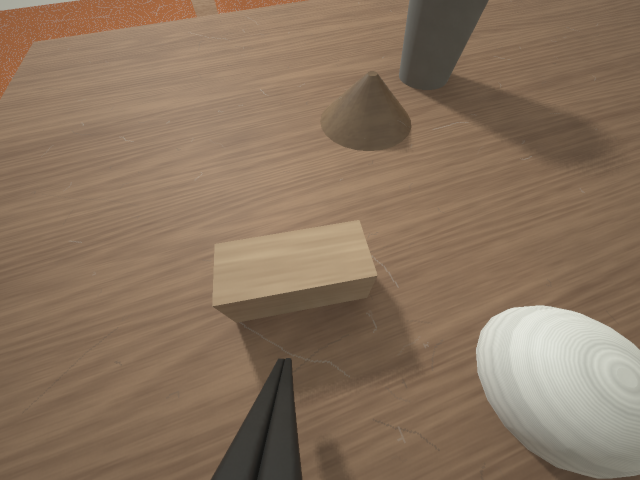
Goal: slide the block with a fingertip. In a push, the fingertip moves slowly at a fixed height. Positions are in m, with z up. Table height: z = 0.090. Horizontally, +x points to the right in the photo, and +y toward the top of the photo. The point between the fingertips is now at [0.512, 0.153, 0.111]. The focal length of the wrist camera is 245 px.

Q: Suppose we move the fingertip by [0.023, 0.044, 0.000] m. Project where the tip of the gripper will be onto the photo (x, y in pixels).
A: [343, 261]

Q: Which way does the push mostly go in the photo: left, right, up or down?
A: up

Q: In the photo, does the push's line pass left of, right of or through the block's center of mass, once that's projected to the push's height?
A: Right of it

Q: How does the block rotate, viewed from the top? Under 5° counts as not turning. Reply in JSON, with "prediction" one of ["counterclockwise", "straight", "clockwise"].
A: {"prediction": "counterclockwise"}
